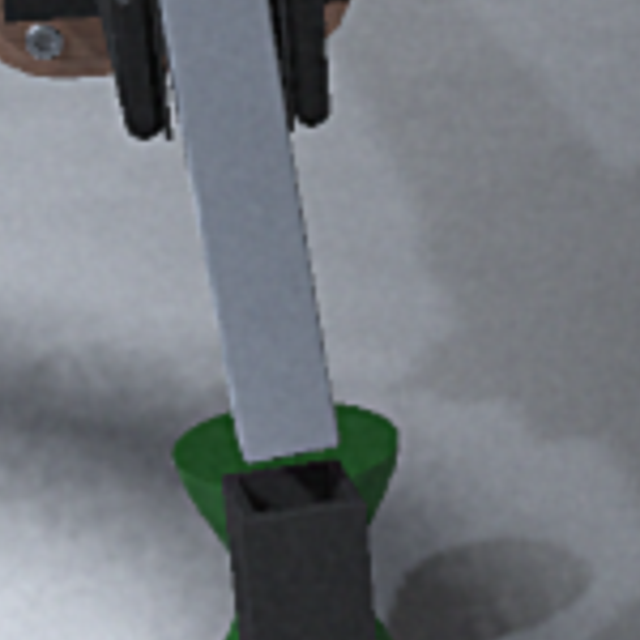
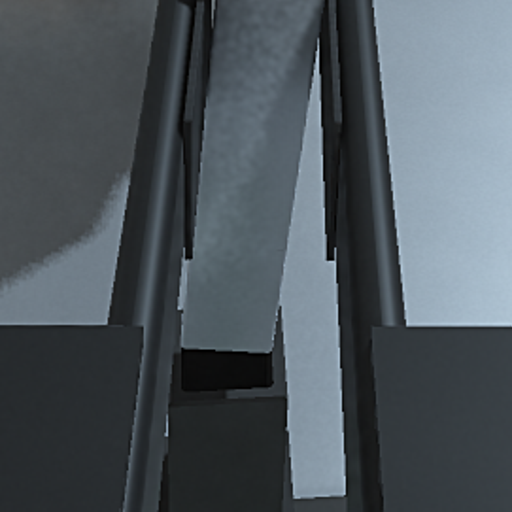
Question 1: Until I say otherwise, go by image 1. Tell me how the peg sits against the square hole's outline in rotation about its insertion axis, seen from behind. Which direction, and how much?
Clockwise, 4 degrees

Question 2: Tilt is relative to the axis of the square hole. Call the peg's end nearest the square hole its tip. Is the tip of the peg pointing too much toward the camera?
No

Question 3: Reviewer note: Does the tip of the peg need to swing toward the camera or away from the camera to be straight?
The tip needs to swing 2° toward the camera.

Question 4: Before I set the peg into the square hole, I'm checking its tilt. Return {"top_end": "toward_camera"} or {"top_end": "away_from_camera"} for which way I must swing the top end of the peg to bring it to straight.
{"top_end": "away_from_camera"}

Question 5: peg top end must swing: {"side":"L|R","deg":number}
{"side":"R","deg":4}

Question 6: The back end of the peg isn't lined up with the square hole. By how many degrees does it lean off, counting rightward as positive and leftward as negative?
-4°

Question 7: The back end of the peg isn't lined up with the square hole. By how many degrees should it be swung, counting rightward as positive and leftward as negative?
+4°
